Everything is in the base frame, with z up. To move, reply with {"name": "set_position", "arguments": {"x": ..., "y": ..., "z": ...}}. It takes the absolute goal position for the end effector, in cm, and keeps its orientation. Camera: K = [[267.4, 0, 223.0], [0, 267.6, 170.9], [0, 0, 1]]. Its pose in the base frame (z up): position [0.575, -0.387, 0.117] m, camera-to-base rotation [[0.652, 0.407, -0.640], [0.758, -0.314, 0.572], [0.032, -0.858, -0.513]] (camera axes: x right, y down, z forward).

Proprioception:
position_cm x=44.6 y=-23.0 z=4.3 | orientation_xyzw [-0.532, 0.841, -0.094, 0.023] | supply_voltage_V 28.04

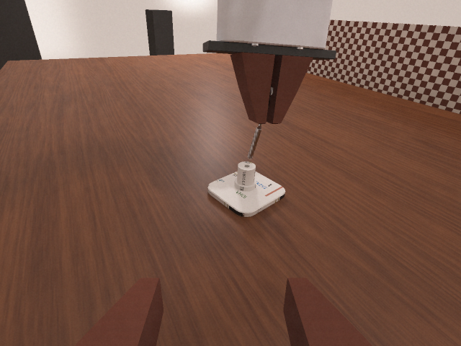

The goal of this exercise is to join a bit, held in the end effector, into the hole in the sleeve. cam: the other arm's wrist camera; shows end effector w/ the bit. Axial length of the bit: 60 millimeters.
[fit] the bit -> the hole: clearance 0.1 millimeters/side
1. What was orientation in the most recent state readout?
[-0.532, 0.841, -0.094, 0.023]
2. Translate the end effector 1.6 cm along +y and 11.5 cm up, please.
{"name": "set_position", "arguments": {"x": 44.6, "y": -21.4, "z": 15.8}}
